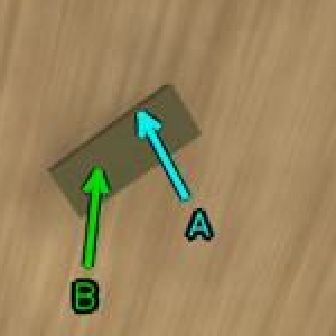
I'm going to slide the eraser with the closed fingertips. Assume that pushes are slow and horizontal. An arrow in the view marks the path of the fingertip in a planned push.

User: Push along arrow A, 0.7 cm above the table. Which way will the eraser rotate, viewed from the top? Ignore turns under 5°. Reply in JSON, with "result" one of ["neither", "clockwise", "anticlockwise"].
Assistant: {"result": "anticlockwise"}

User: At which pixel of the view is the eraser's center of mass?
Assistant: (122, 152)

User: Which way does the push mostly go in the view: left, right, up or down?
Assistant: up

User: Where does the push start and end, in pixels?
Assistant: From (185, 196) to (141, 114)
